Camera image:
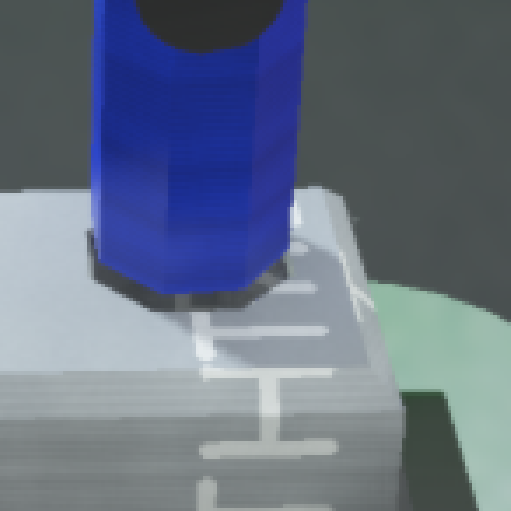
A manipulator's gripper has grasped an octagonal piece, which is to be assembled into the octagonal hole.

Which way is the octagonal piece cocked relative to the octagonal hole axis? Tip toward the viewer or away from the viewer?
Away
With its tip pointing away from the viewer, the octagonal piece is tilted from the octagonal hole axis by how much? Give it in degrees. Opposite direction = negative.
6
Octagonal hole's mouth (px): [188, 252]
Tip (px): [189, 229]
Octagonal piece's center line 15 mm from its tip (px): [195, 77]
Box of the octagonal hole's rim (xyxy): [91, 201, 287, 308]
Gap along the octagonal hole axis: 2.1 mm
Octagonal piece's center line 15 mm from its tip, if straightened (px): [194, 67]
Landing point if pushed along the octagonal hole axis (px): [188, 252]
